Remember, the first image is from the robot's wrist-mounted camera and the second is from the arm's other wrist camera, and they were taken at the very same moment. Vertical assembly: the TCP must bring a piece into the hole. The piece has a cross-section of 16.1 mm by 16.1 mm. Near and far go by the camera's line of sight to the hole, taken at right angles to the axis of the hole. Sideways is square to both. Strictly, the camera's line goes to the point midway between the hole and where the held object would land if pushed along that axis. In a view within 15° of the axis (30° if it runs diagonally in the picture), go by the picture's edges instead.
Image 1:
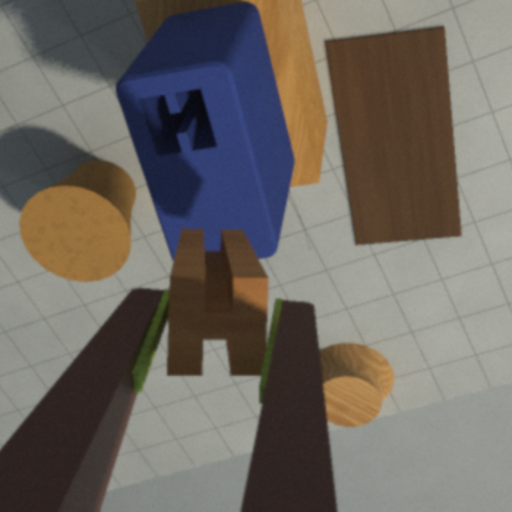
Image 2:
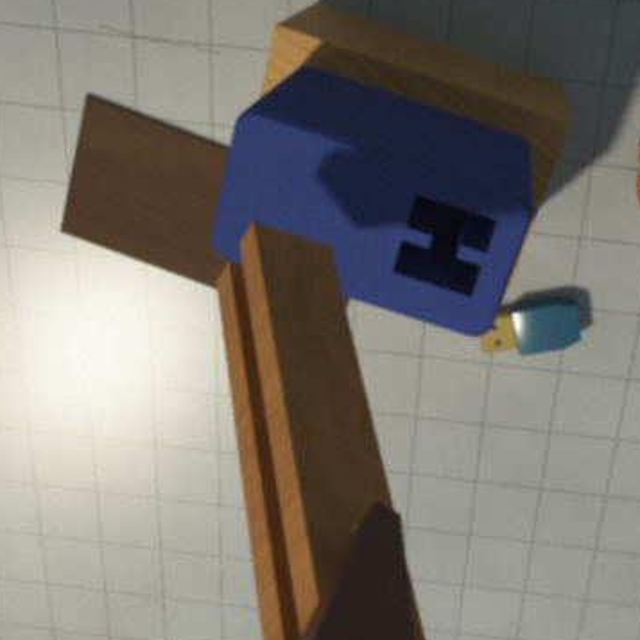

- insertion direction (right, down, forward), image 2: [0.08, -0.46, 0.88]
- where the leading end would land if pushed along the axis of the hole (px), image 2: [298, 227]
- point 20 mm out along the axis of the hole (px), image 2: [436, 280]

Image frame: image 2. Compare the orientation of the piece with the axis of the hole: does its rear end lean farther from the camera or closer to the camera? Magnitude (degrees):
farther, 15°

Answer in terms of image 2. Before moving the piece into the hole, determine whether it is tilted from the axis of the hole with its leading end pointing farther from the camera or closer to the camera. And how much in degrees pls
closer, 15°

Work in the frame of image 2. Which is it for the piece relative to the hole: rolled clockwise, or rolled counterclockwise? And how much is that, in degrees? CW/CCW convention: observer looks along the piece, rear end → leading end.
clockwise, 14°
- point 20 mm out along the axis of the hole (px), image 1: [161, 156]
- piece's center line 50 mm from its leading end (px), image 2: [312, 477]
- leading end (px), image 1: [211, 259]
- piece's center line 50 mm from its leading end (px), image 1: [214, 291]

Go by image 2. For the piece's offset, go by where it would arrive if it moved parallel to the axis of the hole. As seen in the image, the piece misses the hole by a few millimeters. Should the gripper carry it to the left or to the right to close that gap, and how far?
To the right, 29 mm

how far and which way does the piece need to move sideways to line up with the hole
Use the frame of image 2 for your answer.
29 mm right
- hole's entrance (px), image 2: [444, 246]
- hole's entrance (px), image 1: [178, 123]
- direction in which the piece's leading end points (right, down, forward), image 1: [-0.13, -0.01, 0.99]
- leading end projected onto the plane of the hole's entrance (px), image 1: [226, 213]
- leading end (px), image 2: [273, 264]

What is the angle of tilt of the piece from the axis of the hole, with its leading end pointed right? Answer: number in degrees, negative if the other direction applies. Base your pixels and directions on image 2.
-25

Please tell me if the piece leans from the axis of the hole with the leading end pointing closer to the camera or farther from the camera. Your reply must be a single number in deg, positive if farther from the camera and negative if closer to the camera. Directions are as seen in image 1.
+29
